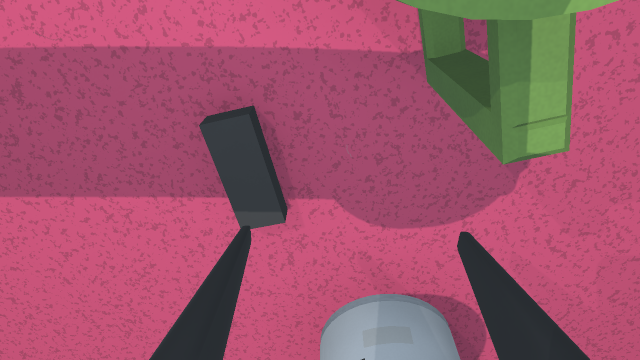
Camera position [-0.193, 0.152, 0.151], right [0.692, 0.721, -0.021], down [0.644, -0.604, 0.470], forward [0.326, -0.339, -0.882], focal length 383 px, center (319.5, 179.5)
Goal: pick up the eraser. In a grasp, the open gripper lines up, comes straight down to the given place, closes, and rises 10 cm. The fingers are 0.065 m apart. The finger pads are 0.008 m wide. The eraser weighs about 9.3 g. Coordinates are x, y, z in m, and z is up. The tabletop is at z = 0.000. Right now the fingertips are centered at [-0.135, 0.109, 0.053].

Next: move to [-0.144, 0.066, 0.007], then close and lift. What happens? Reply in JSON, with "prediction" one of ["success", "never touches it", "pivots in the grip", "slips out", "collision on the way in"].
{"prediction": "success"}
